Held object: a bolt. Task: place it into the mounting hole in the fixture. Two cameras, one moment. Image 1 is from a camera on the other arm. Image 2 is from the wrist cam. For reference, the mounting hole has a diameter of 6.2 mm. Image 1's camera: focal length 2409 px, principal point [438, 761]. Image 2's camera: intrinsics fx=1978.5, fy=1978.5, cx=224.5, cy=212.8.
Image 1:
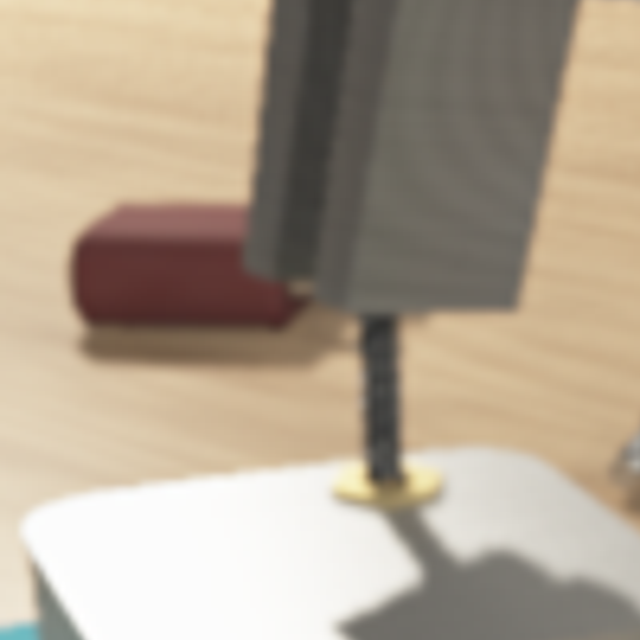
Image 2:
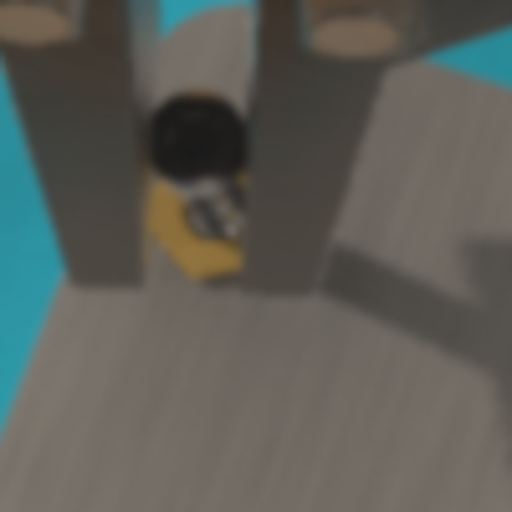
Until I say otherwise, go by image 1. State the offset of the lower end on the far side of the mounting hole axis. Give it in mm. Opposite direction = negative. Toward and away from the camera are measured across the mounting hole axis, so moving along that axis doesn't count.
0

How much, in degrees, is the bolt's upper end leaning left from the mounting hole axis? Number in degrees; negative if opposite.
0
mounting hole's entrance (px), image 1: [386, 478]
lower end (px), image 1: [384, 478]
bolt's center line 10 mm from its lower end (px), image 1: [380, 389]
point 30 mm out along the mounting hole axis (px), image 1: [376, 204]
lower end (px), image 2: [217, 212]
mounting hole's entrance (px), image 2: [216, 207]
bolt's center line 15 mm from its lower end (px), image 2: [206, 175]
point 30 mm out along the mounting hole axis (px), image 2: [190, 125]
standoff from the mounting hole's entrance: 0 mm
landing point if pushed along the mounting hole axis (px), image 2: [217, 213]
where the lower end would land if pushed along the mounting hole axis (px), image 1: [384, 479]
